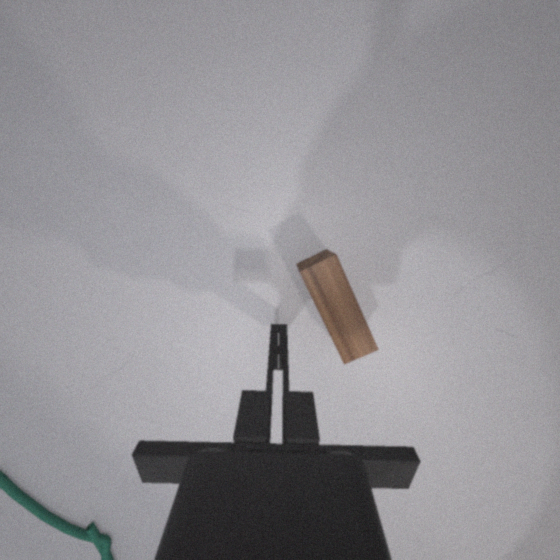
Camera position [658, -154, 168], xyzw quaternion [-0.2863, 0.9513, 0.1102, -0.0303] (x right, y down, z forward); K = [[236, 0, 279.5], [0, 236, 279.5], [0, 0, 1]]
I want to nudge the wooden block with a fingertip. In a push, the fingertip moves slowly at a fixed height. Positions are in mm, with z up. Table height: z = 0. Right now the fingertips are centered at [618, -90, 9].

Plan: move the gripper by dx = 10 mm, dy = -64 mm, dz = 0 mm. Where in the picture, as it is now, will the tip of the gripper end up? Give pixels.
[318, 250]

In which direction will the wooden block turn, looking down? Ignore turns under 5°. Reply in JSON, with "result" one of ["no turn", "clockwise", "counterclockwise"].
{"result": "clockwise"}
